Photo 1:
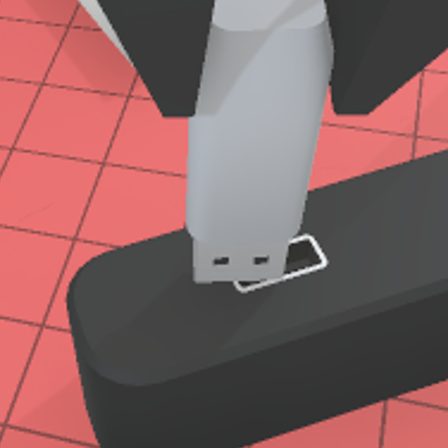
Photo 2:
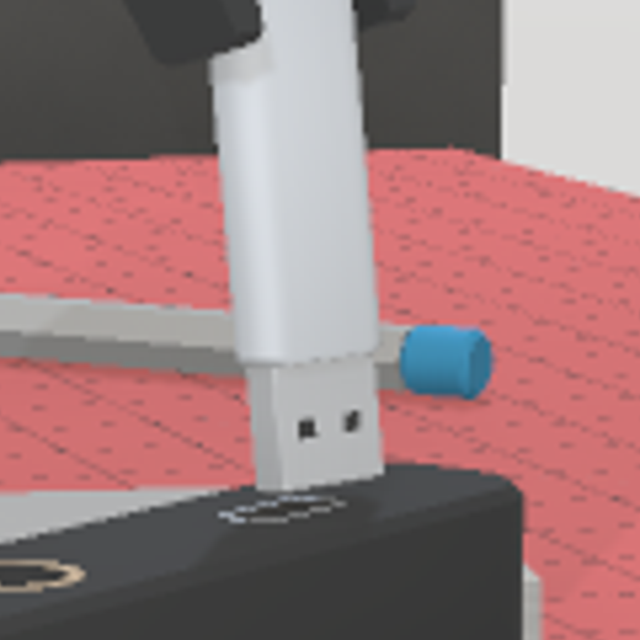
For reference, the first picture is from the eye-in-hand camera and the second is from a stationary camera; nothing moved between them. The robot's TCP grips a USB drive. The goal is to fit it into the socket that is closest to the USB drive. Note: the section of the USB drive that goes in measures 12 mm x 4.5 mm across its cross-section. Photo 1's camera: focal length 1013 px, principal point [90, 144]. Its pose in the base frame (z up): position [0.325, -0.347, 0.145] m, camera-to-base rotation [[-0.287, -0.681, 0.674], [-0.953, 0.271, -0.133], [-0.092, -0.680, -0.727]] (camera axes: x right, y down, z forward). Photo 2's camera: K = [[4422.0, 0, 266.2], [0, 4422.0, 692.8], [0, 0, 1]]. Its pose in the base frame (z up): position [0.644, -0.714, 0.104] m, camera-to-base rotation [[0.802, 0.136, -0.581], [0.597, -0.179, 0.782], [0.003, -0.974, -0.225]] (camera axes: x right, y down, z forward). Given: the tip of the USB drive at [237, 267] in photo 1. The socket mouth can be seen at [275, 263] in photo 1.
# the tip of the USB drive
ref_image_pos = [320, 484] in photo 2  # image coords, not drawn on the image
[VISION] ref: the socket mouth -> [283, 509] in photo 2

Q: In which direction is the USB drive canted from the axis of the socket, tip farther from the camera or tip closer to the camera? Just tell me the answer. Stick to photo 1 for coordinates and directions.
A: farther
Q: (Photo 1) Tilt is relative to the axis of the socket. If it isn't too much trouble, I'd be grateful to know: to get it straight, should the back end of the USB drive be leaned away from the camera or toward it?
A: Away
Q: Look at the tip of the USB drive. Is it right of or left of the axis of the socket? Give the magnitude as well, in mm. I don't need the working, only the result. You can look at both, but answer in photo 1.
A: left, 5.3 mm
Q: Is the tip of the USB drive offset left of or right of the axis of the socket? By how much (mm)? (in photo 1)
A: left, 5.3 mm
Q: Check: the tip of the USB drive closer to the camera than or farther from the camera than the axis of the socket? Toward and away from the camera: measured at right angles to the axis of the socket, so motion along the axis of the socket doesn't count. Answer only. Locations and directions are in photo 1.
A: closer
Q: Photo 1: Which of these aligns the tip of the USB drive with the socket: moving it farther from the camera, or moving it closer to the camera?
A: farther
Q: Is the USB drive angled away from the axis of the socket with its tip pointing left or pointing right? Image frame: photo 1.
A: left
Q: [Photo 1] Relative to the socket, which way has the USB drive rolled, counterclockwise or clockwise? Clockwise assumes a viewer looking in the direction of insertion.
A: clockwise
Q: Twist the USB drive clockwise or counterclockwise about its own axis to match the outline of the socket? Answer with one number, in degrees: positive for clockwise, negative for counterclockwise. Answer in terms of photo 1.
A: -17
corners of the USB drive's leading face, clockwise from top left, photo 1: [192, 254], [279, 252], [282, 280], [194, 283]
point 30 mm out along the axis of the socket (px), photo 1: [286, 112]
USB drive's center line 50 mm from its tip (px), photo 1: [266, 13]
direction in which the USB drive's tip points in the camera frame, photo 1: [0.06, 0.60, 0.80]
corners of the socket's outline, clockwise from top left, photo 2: [224, 516], [301, 497], [342, 502], [264, 522]
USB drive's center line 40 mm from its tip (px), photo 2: [283, 58]
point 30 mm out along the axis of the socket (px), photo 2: [284, 189]
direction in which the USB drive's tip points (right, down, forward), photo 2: [0.09, 0.98, 0.16]
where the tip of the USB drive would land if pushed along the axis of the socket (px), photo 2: [320, 500]
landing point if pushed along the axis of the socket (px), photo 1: [237, 274]
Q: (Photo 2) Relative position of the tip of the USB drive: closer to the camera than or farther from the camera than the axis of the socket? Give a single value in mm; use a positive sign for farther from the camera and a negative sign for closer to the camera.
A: 4.6
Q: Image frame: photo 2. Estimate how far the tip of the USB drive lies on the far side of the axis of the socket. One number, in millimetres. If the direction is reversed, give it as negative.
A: 4.6
